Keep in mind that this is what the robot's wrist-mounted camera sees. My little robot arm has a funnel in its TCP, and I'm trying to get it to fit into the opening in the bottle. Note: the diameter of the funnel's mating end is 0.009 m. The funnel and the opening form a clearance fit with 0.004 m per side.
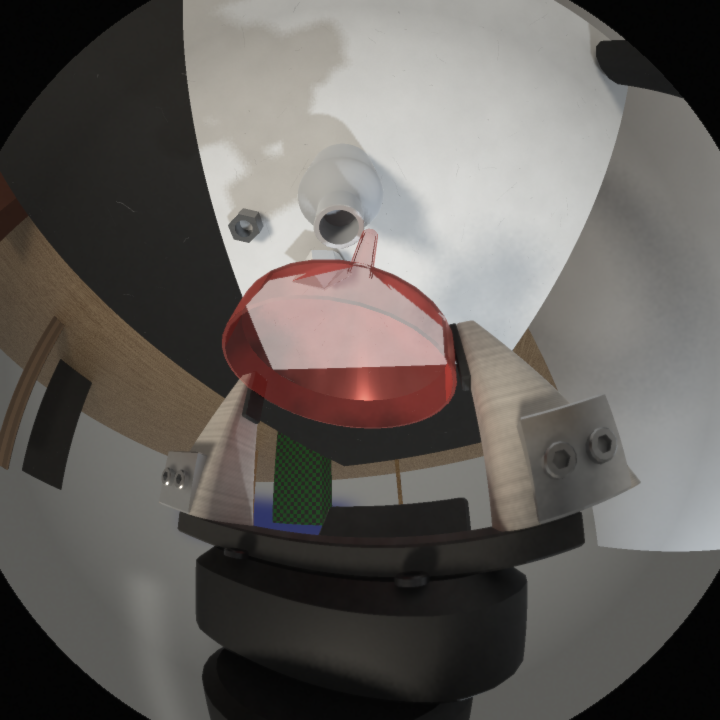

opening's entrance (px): (338, 227)
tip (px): (369, 235)
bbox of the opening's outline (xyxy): [319, 209, 358, 244]
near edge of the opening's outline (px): (337, 209)
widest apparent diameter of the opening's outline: 40 px
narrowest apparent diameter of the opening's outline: 35 px
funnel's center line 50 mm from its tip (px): (349, 318)
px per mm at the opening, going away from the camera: 2.1
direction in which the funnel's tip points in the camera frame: [0.14, -0.82, 0.56]
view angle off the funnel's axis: 29 degrees
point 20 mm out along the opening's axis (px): (337, 250)
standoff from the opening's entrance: 1 mm
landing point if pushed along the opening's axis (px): (369, 234)
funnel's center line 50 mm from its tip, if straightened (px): (382, 316)
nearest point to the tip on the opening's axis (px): (338, 228)

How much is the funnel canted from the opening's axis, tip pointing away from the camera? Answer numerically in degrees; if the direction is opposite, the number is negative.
-1

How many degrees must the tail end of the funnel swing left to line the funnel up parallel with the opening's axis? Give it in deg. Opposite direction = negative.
-11

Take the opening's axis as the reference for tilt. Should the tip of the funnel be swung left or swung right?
It should be swung left.

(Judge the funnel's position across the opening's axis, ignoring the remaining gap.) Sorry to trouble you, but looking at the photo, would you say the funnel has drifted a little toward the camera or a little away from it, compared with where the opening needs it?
away
